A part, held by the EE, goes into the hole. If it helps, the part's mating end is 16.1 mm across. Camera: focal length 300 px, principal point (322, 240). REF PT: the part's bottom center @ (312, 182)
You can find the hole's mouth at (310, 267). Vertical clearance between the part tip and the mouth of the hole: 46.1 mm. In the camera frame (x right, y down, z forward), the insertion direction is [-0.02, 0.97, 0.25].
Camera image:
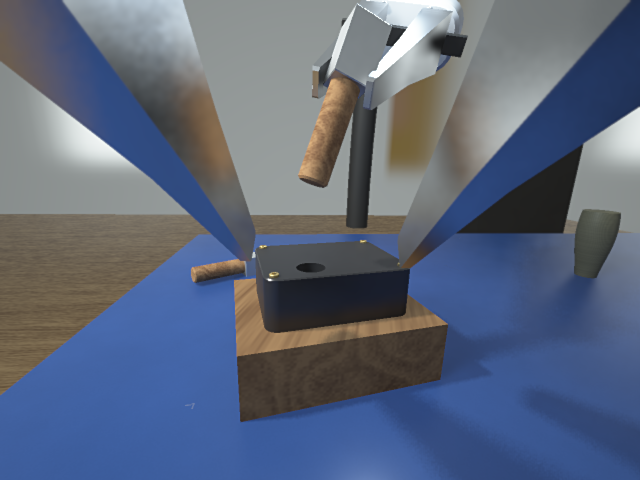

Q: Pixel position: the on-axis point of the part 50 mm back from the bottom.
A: (343, 91)
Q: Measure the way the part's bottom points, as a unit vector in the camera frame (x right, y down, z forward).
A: [-0.33, 0.94, 0.01]
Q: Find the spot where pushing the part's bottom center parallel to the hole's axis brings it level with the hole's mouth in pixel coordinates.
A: (310, 267)
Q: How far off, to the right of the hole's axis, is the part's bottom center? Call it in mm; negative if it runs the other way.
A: 0.0
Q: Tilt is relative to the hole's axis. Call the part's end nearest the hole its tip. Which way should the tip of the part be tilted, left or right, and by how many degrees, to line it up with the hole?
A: Right, 18 degrees
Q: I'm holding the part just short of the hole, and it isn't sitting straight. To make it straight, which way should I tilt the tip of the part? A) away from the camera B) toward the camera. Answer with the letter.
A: A
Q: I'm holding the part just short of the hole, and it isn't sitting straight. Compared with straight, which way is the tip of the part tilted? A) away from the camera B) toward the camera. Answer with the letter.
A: B
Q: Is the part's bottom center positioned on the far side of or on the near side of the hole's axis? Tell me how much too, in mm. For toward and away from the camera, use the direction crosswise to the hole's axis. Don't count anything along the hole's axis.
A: Far side, 0.1 mm
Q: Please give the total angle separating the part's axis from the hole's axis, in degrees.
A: 22 deg
